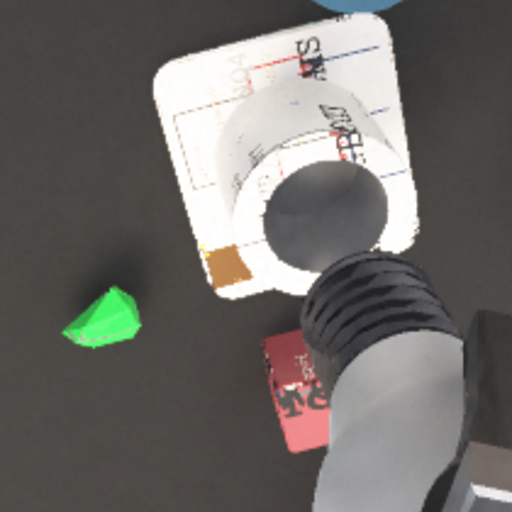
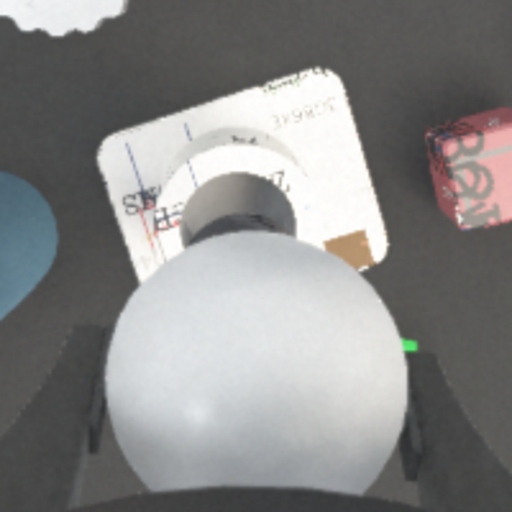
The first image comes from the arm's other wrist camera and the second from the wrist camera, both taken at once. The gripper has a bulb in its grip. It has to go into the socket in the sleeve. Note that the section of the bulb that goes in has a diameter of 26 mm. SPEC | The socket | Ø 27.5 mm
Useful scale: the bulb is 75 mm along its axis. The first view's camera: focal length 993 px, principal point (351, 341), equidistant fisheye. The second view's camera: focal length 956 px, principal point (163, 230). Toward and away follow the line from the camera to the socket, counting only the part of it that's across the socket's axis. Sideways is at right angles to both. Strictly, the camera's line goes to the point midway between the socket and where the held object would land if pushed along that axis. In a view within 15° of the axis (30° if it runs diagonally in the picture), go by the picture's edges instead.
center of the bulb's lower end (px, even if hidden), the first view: (365, 306)
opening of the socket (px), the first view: (326, 217)
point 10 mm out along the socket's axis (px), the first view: (338, 241)
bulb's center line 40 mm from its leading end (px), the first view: (434, 452)
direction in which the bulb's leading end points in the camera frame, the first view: [-0.25, -0.58, 0.77]
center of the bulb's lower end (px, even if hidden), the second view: (242, 273)
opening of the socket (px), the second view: (238, 229)
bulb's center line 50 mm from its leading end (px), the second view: (253, 370)
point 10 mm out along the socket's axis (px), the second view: (239, 240)
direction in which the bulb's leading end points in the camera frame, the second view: [0.05, -0.24, 0.97]
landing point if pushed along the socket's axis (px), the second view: (237, 231)
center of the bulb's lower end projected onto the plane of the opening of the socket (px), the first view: (324, 217)
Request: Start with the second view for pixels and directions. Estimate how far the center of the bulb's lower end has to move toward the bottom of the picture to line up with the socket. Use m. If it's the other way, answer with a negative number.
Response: -0.0006
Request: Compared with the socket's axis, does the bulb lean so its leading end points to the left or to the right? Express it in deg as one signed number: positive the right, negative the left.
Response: 0
